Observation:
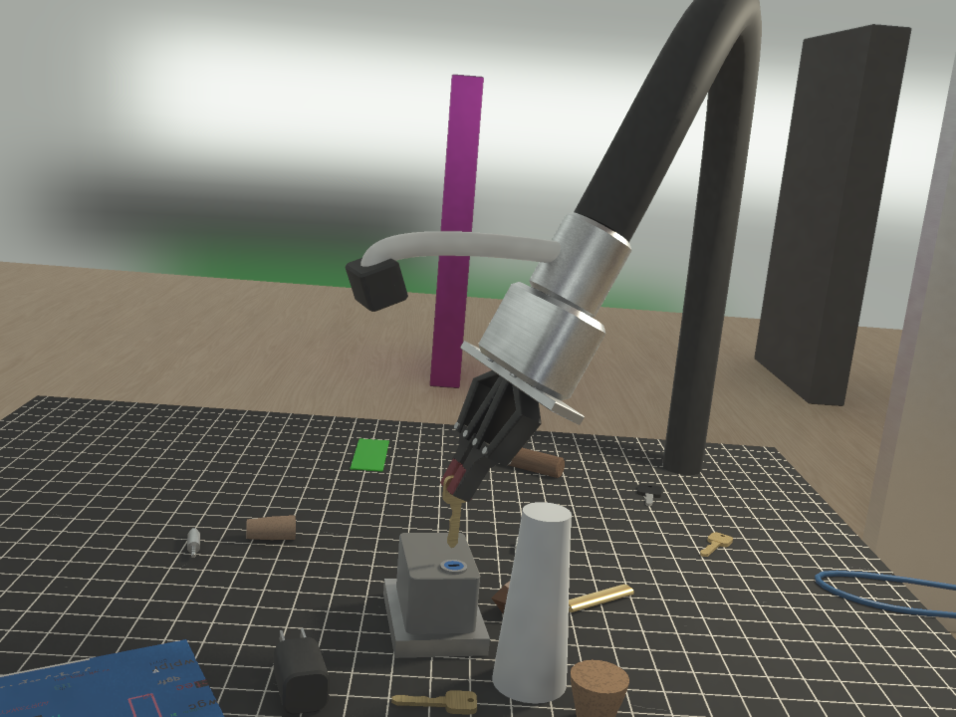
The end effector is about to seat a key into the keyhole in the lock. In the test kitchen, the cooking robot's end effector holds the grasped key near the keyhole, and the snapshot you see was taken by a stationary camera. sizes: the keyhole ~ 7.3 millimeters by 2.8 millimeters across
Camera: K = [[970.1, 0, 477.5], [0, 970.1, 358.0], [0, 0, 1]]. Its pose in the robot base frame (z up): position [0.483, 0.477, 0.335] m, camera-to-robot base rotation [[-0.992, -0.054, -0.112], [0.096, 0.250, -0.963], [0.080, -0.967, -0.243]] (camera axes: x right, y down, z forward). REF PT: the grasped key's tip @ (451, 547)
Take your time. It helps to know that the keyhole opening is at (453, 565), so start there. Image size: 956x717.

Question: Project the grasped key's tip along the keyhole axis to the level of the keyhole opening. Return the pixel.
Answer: (450, 559)
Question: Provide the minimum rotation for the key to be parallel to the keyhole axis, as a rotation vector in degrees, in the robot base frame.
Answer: [1, 1, 0]
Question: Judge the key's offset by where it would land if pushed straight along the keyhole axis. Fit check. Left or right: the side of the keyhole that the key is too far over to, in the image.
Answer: Left
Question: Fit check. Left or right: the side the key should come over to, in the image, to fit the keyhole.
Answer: Right
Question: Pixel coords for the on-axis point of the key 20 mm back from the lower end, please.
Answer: (454, 518)
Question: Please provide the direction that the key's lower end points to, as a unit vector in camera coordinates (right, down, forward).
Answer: [-0.09, 0.96, 0.26]
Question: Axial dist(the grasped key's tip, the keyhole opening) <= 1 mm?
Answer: No
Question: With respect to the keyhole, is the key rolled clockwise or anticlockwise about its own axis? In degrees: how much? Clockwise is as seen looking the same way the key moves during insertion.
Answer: Can't tell exactly from this view: somewhere between 18° clockwise and 26° anticlockwise. A closer look or another angle would help.
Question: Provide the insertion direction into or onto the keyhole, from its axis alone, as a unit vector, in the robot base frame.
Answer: [0.00, 0.00, -1.00]
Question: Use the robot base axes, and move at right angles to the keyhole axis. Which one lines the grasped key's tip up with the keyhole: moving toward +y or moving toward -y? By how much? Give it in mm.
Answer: 7.9 mm +y
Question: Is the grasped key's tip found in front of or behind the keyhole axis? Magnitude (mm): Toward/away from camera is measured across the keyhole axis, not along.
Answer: 7.7 mm behind
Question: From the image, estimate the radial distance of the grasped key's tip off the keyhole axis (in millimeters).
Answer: 8.0
